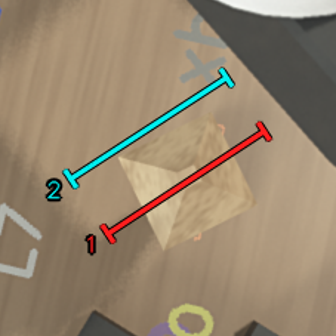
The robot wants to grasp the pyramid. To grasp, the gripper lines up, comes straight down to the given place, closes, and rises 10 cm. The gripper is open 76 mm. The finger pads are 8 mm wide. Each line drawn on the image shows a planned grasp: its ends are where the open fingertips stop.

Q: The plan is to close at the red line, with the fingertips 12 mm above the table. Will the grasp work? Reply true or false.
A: false
